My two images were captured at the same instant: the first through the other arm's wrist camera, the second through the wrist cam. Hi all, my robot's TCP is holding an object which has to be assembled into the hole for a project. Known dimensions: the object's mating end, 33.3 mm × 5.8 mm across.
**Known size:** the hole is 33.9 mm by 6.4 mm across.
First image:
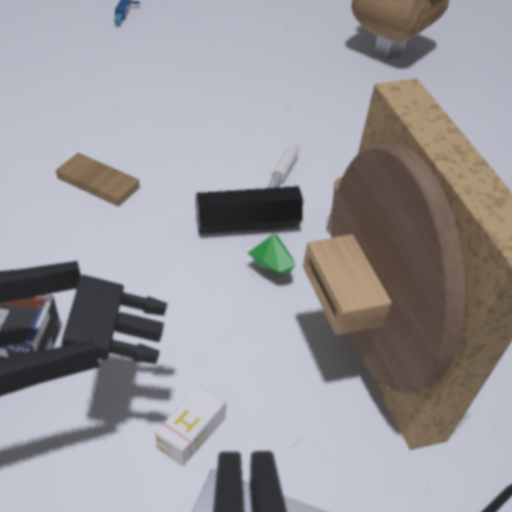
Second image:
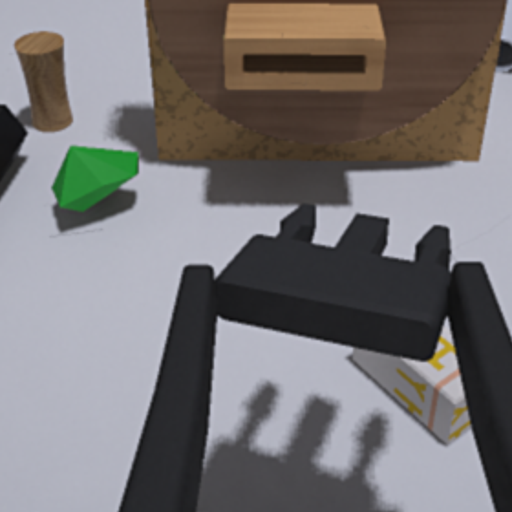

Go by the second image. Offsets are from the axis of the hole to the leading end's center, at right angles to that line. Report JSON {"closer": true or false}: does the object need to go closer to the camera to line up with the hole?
{"closer": false}

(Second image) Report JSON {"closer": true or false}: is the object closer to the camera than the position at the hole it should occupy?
{"closer": true}

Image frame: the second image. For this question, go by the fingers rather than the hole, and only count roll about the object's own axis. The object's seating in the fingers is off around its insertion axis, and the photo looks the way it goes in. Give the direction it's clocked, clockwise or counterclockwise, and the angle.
clockwise, 3°

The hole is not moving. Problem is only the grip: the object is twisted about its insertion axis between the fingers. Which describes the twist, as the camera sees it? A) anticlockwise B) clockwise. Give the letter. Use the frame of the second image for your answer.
B

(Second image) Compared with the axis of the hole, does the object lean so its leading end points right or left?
Right

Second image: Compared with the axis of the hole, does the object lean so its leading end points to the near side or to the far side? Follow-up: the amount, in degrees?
18° to the far side

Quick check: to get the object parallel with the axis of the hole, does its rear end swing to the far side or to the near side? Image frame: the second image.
Far side
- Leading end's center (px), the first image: (162, 332)
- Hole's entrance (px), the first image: (321, 287)
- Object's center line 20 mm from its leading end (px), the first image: (114, 320)
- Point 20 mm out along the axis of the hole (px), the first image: (278, 295)
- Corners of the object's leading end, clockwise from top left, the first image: (168, 302), (159, 356), (156, 365), (165, 311)
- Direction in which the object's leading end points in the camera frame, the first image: [0.96, 0.23, 0.15]
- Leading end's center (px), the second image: (372, 227)
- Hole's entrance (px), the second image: (304, 64)
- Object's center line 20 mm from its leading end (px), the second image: (346, 271)
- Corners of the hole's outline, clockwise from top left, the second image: (241, 54), (367, 54), (365, 75), (242, 74)
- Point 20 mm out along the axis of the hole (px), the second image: (306, 103)
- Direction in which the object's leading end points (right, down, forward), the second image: [0.33, -0.32, 0.89]
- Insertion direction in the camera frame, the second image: [0.01, -0.58, 0.82]
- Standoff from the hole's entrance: 73.9 mm
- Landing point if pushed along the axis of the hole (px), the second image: (347, 51)
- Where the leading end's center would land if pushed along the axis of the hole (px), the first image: (332, 300)

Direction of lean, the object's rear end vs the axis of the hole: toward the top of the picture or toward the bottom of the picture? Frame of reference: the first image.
Up

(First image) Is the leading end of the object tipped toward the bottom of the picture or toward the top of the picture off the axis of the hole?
Down
